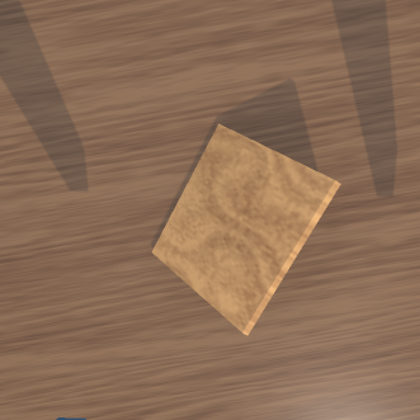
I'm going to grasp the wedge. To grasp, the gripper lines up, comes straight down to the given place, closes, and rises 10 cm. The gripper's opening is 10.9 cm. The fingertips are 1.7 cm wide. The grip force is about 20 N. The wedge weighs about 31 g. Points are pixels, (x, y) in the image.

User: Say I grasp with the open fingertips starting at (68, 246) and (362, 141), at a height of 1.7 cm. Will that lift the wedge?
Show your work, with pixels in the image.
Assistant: Way in: clear.
The fingers overlap it by 1.6 cm from their tips.
They meet a corner or a slope.
That's too steep for friction to hold.
Answer: No.
